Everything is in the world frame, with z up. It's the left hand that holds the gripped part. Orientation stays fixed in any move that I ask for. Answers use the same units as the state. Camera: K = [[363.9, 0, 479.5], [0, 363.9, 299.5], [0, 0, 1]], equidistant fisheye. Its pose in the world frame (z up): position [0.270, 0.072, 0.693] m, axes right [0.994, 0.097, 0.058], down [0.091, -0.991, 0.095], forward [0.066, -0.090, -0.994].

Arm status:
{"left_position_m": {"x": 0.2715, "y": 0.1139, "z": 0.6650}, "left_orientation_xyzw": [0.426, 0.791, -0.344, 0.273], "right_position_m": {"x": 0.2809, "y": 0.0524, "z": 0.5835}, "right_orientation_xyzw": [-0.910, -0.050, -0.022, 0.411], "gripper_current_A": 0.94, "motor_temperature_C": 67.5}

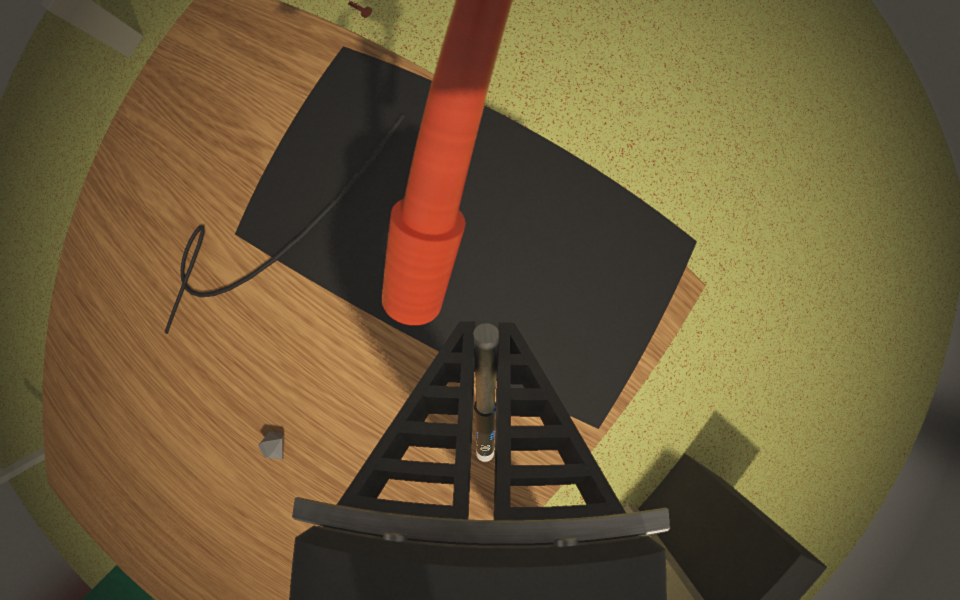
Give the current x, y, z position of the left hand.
{"x": 0.2715, "y": 0.1139, "z": 0.6650}
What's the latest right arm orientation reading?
[-0.910, -0.050, -0.022, 0.411]
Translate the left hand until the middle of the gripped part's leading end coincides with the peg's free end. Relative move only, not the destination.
{"x": 0.0182, "y": -0.0088, "z": -0.0191}
